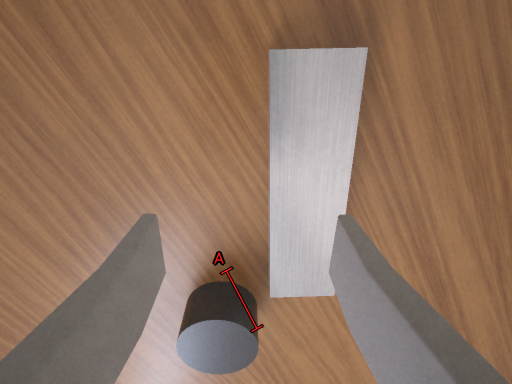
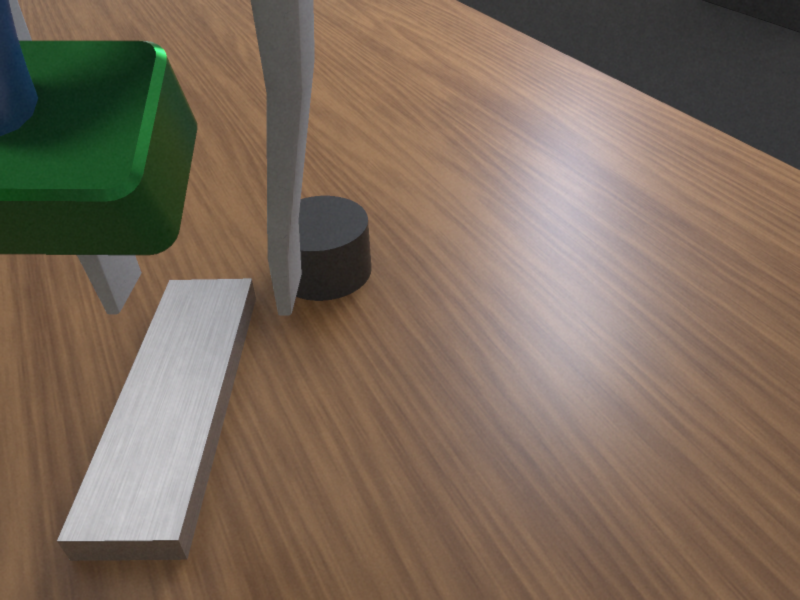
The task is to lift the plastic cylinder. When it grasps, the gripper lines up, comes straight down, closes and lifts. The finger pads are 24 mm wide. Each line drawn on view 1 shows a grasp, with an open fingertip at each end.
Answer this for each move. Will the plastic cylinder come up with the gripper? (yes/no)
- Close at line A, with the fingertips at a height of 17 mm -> no
